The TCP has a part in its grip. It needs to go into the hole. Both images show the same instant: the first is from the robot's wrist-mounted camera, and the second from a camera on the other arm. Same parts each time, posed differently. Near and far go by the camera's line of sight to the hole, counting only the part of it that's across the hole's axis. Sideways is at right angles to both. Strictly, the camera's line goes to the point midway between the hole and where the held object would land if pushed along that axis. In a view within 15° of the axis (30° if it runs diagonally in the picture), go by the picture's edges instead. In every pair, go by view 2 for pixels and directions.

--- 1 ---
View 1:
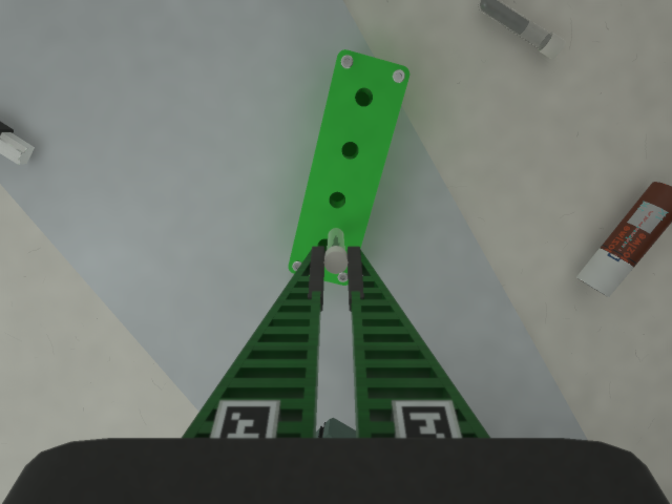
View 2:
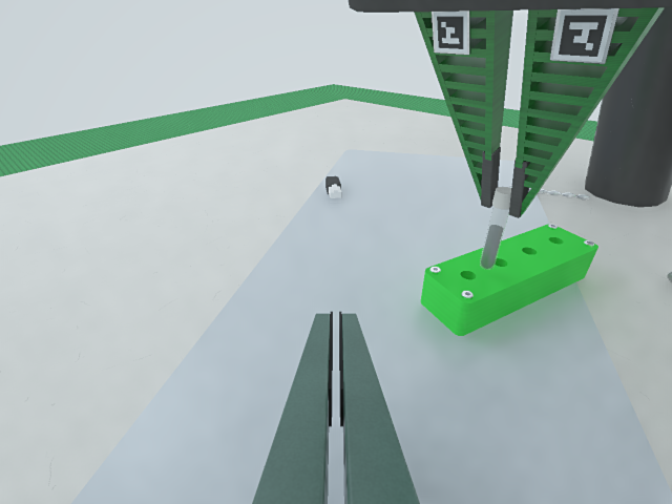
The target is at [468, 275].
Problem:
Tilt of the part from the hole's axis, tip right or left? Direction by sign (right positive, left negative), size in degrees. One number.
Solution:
0
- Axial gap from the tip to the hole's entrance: 4 mm

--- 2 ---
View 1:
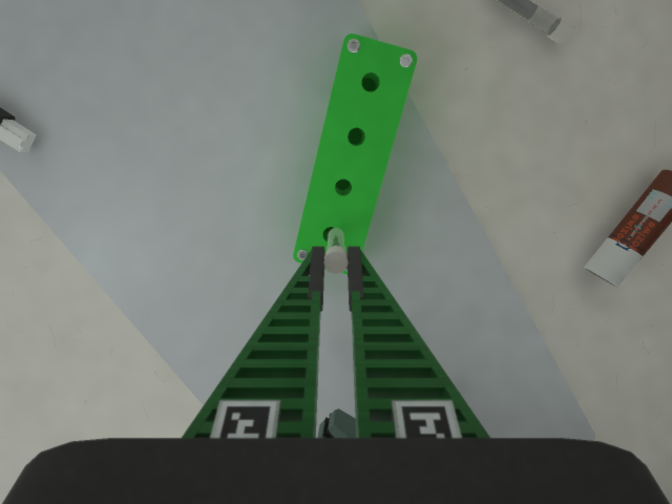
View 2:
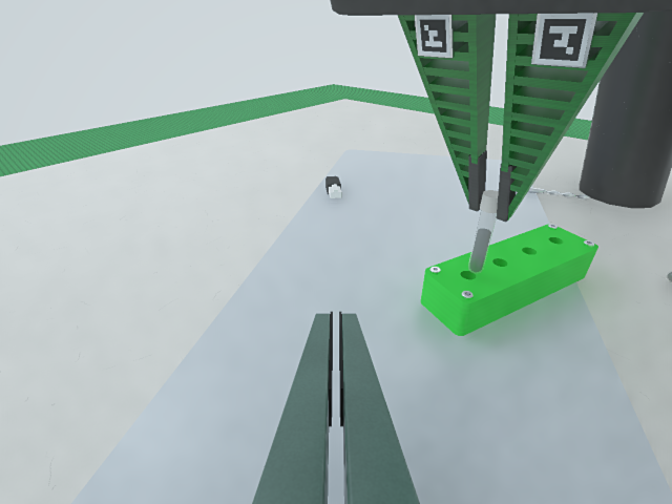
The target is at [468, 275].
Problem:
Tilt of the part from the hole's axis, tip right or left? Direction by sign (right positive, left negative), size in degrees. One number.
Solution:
0
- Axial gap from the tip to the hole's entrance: 3 mm
